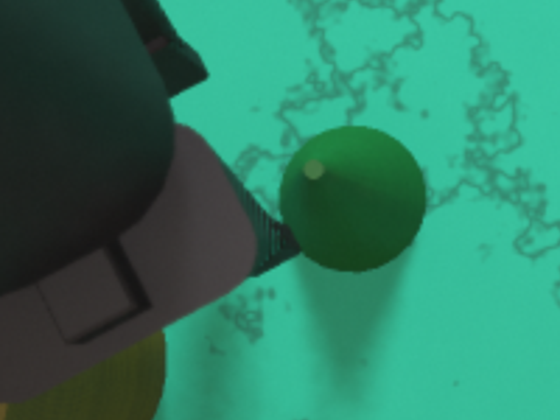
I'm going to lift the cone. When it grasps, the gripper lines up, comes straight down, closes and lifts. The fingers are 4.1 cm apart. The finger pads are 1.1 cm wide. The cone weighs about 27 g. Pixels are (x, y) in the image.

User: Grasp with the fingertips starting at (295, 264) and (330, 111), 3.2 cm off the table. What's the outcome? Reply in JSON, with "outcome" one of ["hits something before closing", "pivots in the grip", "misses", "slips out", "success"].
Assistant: {"outcome": "success"}
